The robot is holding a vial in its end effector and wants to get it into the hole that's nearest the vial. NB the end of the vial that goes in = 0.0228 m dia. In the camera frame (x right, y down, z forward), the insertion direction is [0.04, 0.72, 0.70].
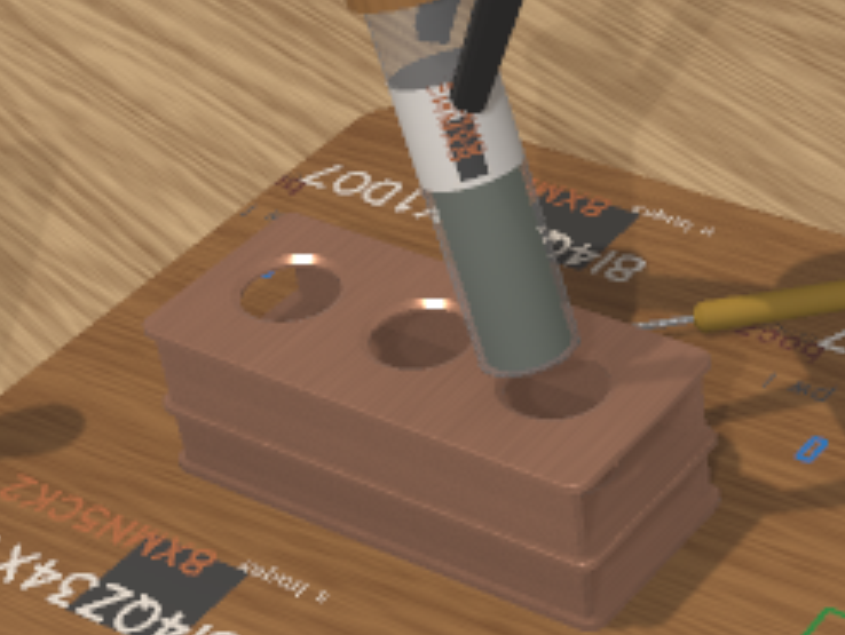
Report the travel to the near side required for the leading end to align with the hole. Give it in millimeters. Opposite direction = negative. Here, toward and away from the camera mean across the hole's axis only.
-0.8
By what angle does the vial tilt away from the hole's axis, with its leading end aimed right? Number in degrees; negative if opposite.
9
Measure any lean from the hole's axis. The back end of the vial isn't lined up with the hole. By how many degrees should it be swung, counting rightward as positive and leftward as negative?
+9°
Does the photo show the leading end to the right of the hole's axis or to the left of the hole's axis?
Left
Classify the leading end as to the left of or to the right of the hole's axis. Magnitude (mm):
4.8 mm left
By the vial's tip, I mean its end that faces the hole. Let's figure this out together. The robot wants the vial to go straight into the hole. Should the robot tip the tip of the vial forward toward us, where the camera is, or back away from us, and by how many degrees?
Back away from us, 13 degrees.
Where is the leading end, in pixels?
[531, 355]
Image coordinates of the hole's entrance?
[556, 382]
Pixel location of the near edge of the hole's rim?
[560, 414]
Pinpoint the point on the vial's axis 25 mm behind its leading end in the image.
[498, 251]
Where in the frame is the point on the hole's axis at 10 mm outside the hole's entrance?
[552, 345]
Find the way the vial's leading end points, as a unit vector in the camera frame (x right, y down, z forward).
[0.23, 0.82, 0.53]
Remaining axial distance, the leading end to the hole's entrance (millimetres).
8.4 mm
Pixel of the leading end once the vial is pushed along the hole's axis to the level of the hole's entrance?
[535, 386]
